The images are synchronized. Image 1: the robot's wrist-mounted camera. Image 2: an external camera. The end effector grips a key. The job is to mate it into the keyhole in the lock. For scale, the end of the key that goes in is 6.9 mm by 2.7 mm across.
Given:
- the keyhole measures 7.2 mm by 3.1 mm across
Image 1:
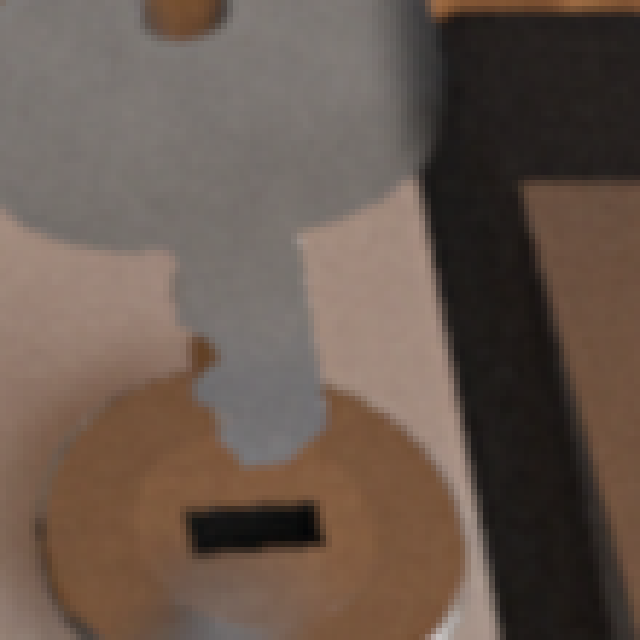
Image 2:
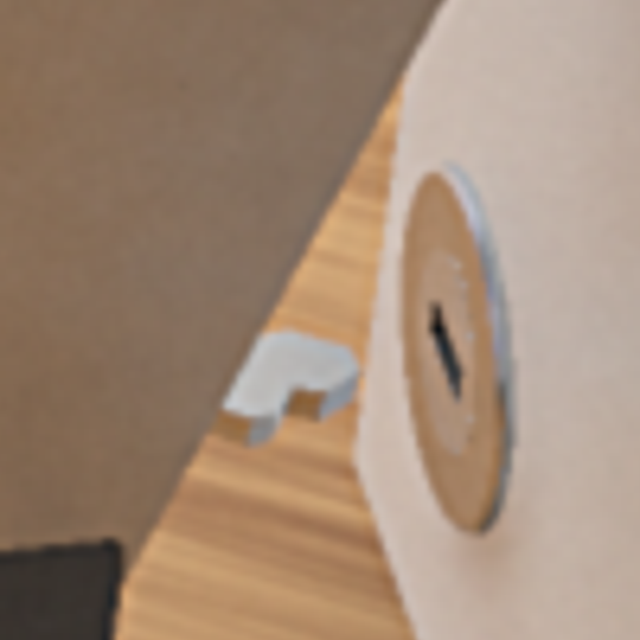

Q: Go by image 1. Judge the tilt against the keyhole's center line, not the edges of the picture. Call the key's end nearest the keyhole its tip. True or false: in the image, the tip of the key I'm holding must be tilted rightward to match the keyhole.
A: False
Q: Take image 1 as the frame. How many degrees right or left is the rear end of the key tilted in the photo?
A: 11° left.
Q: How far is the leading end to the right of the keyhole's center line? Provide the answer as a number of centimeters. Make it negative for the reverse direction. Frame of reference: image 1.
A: -0.04
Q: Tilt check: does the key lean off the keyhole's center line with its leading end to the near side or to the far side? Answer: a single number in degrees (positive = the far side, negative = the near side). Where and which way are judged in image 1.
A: 7
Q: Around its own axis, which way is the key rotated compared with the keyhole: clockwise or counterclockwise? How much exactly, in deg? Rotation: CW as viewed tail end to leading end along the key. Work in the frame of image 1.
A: clockwise, 5°
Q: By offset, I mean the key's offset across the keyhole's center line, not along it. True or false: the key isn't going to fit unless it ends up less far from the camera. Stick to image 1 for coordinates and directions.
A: True
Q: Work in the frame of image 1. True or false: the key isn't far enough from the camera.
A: False
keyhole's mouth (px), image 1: (254, 528)
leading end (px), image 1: (262, 443)
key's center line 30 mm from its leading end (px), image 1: (198, 81)
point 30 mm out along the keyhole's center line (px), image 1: (326, 140)
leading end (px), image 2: (351, 373)
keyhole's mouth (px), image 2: (446, 350)
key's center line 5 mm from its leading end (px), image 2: (278, 390)
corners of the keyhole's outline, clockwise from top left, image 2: (435, 293), (464, 371), (458, 408), (429, 330)
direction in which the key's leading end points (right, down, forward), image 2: [0.95, -0.22, 0.24]
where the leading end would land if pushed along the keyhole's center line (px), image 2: (445, 364)
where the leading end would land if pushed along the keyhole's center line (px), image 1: (250, 512)
